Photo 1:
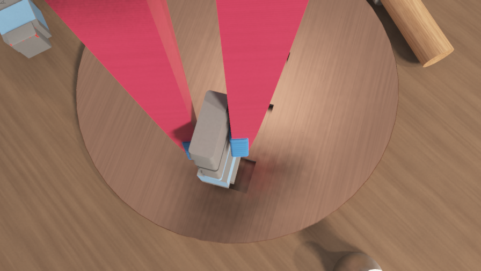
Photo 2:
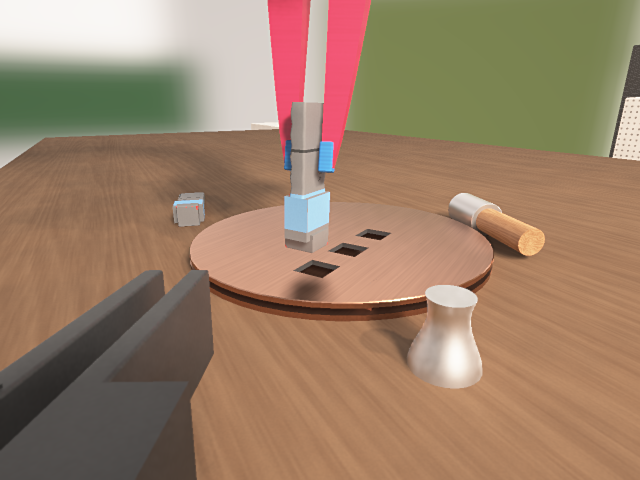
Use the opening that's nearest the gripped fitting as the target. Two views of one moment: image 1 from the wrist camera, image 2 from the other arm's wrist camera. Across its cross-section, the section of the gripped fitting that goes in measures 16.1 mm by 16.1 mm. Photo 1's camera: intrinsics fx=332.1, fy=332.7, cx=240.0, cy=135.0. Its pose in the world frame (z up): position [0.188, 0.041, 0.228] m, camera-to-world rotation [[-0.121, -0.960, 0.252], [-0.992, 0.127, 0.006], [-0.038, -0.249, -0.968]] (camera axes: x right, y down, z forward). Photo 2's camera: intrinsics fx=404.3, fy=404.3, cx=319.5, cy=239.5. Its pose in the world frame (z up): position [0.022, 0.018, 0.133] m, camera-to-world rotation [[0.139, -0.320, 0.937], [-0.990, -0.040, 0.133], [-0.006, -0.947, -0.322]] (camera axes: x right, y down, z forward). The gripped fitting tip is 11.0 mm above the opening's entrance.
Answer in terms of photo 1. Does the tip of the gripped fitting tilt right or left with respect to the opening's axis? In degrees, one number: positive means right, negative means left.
-2
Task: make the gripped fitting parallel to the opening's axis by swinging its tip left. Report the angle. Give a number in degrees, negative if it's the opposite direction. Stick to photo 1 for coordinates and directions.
-2
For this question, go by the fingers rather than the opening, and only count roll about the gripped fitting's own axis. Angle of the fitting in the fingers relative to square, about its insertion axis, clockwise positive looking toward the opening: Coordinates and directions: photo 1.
+18°
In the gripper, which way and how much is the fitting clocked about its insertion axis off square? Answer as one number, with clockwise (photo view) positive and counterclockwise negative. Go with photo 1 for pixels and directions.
18°
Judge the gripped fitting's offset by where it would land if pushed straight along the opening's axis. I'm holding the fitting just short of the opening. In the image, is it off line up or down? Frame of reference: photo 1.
up
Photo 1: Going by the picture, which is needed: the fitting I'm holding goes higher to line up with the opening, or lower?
lower
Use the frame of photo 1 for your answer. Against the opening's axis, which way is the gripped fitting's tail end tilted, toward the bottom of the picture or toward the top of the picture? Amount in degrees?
1° up
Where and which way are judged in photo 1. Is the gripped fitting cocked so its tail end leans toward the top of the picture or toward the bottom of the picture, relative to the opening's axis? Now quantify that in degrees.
1° up
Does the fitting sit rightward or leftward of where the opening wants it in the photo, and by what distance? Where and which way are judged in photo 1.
Leftward, 6 mm
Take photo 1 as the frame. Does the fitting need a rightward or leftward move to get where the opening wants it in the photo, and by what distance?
Rightward, 6 mm
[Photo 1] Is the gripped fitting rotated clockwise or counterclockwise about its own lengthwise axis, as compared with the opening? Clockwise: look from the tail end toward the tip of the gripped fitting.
Counterclockwise
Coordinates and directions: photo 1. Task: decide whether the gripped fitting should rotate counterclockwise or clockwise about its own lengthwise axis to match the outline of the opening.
Clockwise
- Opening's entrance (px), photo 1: (235, 172)
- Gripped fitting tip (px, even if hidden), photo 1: (222, 164)
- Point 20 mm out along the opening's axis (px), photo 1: (233, 166)
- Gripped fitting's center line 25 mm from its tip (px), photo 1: (219, 154)
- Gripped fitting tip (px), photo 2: (306, 246)
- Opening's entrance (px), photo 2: (316, 268)
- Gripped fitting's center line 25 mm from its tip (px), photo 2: (307, 198)
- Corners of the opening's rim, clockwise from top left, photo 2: (292, 270), (312, 259), (340, 266), (322, 278)
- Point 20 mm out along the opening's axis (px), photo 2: (316, 231)
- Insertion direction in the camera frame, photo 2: [0.01, 0.95, 0.32]
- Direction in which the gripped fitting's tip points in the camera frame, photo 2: [-0.03, 0.95, 0.32]
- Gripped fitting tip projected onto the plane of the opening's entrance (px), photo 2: (307, 265)
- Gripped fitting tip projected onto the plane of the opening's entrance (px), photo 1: (224, 168)
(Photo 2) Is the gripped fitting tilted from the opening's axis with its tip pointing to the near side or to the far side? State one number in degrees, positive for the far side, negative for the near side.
0
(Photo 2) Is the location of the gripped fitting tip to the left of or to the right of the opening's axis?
Left
